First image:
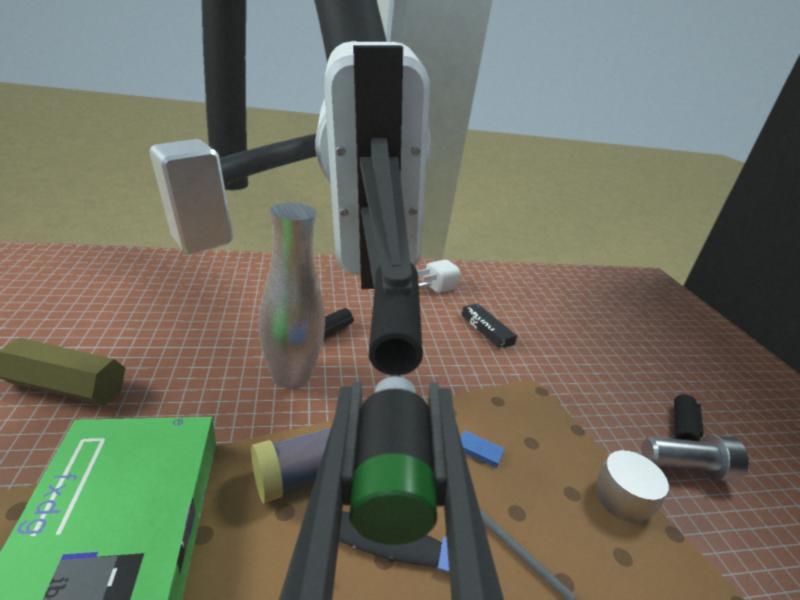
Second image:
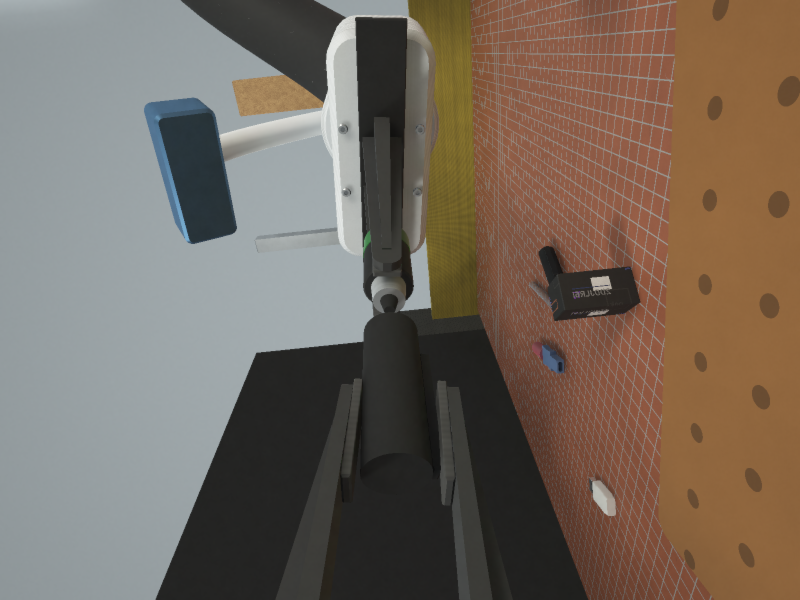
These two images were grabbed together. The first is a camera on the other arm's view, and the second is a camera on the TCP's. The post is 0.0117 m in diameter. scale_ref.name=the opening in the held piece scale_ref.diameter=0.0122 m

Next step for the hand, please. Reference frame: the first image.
It's lined up and straight, so slide it straight on.
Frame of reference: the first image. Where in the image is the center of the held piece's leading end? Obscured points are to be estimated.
[395, 355]
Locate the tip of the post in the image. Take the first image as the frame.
[395, 379]
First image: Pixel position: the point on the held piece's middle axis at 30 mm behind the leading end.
[396, 300]
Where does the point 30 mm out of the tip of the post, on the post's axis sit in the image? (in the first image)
[396, 317]
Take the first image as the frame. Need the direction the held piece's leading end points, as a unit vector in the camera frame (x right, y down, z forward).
[0.00, 0.53, -0.85]
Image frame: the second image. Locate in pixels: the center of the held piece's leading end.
[390, 332]
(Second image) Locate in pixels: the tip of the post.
[389, 310]
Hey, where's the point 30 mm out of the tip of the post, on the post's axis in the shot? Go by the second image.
[392, 381]
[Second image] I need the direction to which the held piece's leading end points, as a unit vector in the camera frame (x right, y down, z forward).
[-0.04, -0.61, 0.79]
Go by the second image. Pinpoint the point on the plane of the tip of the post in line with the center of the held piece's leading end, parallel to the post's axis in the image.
[389, 310]
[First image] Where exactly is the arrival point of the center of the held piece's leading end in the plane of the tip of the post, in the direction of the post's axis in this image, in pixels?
[395, 379]
